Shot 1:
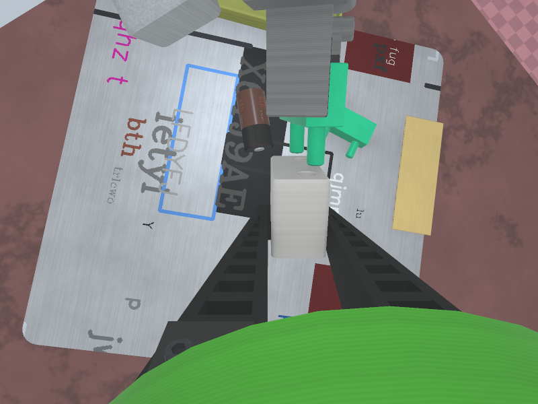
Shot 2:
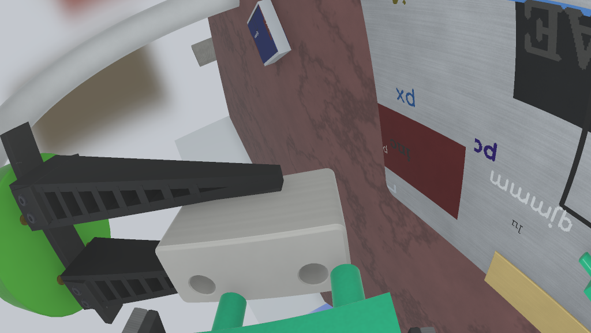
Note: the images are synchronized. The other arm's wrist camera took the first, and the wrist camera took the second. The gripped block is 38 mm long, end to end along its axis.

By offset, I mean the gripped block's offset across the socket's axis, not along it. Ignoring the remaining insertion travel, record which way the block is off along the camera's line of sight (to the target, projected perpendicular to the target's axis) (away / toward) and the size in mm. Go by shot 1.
Away, 8 mm

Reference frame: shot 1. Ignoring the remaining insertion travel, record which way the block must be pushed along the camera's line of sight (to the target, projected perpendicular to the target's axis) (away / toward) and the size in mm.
Toward, 8 mm

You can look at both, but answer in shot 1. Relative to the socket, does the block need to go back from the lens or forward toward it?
Forward toward the lens, 8 mm.

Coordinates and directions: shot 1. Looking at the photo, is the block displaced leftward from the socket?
No
